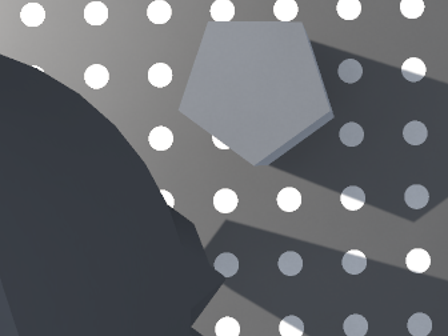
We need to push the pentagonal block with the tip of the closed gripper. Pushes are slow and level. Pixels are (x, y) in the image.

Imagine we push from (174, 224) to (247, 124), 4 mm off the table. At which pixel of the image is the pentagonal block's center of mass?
(261, 91)

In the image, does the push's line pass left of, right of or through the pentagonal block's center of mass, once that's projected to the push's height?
Through it

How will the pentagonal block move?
It slides along with almost no turn.
